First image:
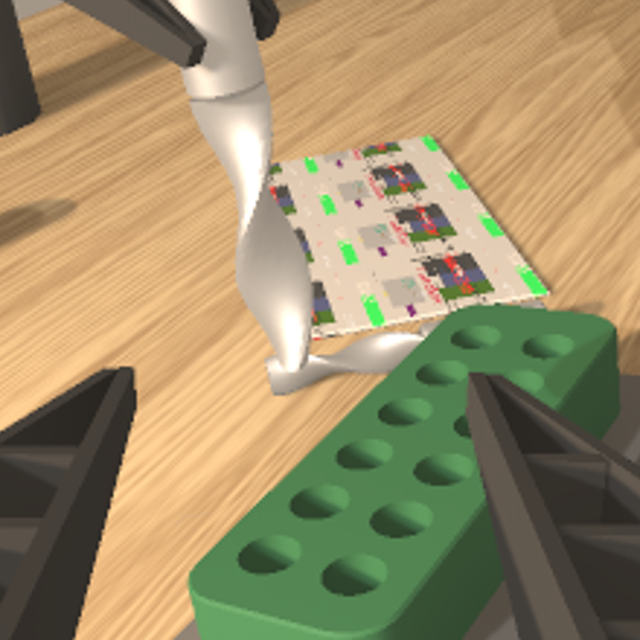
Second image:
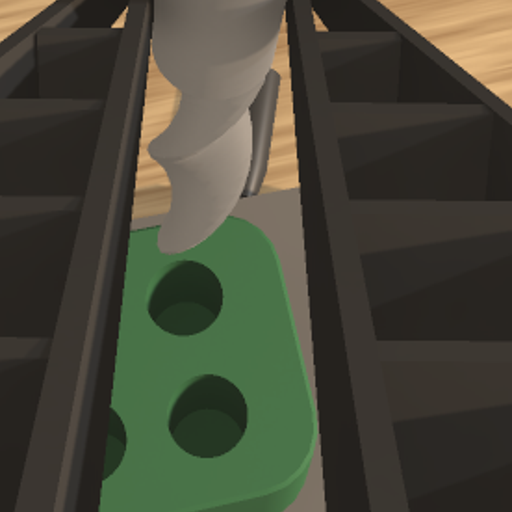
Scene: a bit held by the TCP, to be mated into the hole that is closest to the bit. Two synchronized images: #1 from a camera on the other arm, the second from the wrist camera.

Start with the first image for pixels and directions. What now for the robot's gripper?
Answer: Tilt the bit's top 3° right, pivoting on its lower end. Move the bit 0.45 cm right and 0.24 cm towards the camera. Then slide it straight in.
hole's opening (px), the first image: (354, 574)
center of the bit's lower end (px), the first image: (292, 355)
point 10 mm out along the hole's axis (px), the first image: (347, 532)
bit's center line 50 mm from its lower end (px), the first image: (226, 87)
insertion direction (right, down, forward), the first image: [0.14, 0.88, 0.46]
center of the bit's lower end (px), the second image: (190, 217)
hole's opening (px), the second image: (184, 297)
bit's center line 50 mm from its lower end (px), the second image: (213, 46)
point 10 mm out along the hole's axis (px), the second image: (183, 277)
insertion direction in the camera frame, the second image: [-0.03, 0.55, 0.84]
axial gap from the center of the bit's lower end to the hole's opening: 4.82 cm
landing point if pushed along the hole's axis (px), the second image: (194, 325)
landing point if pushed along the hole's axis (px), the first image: (330, 571)
